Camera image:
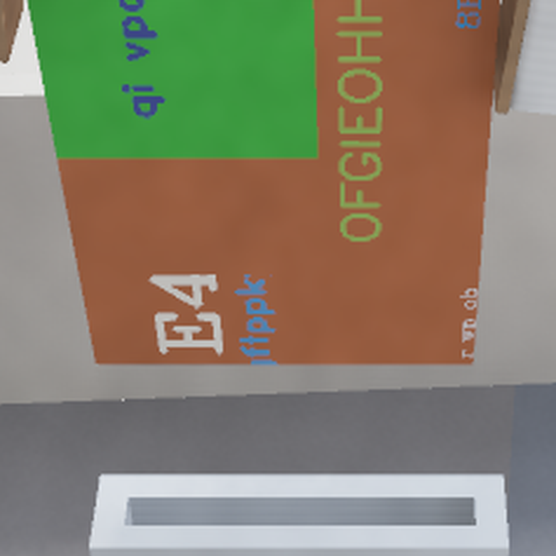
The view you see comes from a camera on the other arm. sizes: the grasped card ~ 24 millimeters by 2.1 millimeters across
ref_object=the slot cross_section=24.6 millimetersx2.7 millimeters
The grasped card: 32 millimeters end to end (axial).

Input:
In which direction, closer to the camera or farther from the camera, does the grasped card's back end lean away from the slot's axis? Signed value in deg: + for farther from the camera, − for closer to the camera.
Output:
0
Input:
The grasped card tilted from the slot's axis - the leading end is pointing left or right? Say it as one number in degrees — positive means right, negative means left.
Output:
0
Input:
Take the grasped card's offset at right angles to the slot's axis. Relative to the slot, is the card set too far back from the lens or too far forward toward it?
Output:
Too far back from the lens, 1 mm.
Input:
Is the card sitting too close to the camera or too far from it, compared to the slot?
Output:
Too far
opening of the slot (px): (300, 510)
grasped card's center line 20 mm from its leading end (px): (268, 58)
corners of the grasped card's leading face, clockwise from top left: (99, 344), (471, 345), (472, 366), (96, 366)
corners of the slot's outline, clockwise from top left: (127, 497), (474, 497), (476, 524), (123, 524)
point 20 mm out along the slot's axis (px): (287, 273)
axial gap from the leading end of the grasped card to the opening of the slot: 13 mm
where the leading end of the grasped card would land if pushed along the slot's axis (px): (293, 497)
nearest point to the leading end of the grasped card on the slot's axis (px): (292, 369)
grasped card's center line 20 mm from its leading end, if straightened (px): (267, 57)
